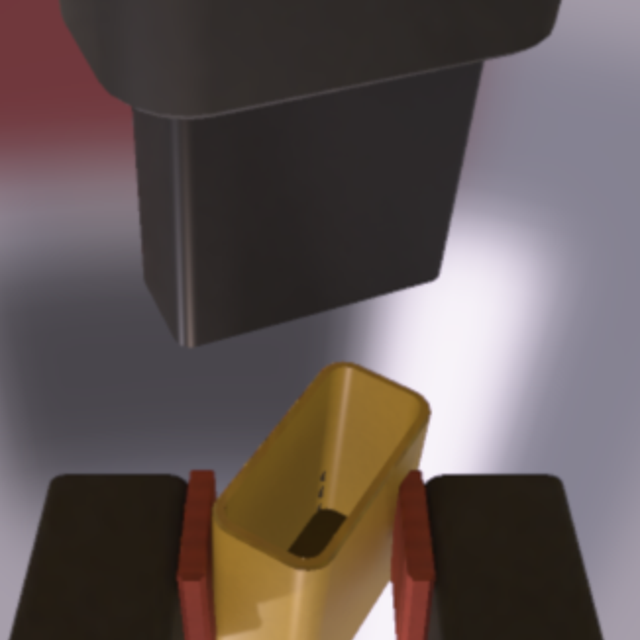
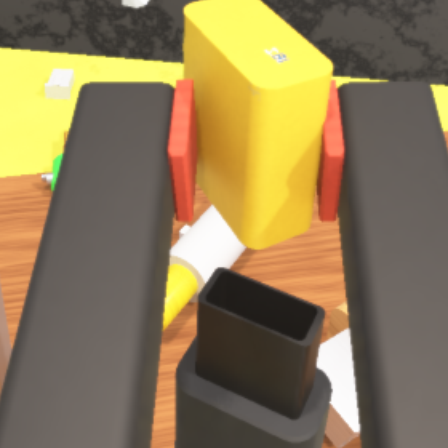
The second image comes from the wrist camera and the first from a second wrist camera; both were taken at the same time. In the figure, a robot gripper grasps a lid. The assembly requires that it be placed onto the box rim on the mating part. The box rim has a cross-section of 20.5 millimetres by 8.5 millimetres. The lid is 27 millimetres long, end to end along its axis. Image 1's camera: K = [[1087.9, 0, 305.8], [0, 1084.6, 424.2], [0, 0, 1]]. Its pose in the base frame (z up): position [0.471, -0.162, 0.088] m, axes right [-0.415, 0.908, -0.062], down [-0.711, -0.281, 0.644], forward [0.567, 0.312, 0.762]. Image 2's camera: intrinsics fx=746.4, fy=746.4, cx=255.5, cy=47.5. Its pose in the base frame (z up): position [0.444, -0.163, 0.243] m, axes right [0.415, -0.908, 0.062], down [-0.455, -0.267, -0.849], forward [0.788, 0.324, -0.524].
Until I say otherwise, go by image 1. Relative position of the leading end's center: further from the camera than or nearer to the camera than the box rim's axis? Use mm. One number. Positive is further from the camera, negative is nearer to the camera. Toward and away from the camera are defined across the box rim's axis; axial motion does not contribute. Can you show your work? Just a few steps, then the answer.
Image 1: leading end at (327, 455), box rim at (294, 274)
Image 2: leading end at (243, 190), box rim at (261, 304)
Let g be the gap along the axis, d the offset away from image 1's camera, and s the offset to the right in image 1
s ≈ 4.1 mm
In image 1 it looks 15.9 mm out along the axis: 0.74 g - 0.67 d + 0.02 s = 15.9
In image 2 it looks 16.1 mm out along the axis: 0.64 g + 0.76 d - 0.12 s = 16.1
Solving: g = 23.3 mm, d = 2.2 mm
Final answer: +2.2

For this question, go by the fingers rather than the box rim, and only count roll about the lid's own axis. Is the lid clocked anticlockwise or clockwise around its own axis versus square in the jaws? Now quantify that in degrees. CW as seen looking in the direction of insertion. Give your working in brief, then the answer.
Across its leading end, its midline runs from (272, 428) to (384, 483)
Square in the fingers, that would run from (262, 453) to (391, 458)
So it's rolled about 30° anticlockwise
Final answer: Anticlockwise, 30°

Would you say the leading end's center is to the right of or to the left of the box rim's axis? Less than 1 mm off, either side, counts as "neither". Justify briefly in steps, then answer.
Leading end at (327, 455), box rim at (294, 274)
Gap along the axis ≈ 23.3 mm
Pushed straight on, it lands at (351, 258)
Its miss has a component of 55.9 px to the right
Scale that way ≈ 13.74 px/mm
Offset = 55.9 / 13.74 = 4.1 mm
Final answer: Right

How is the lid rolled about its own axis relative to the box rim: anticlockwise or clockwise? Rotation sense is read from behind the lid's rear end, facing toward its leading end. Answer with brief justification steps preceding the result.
Across its leading end, its midline runs from (272, 428) to (384, 483)
Matched to the box rim, that would run from (300, 410) to (356, 504)
So it's rolled about 35° clockwise
Final answer: Clockwise
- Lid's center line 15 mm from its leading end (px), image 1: (315, 548)
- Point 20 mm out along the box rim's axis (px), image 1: (281, 448)
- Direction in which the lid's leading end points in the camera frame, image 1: [0.06, -0.64, -0.76]
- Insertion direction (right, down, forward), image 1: [0.06, -0.64, -0.76]
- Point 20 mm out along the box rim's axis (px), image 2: (269, 216)
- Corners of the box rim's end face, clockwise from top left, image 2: (218, 264), (327, 309), (309, 348), (194, 299)
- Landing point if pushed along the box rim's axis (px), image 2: (236, 293)

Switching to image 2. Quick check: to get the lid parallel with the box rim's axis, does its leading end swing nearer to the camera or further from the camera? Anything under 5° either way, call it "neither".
neither
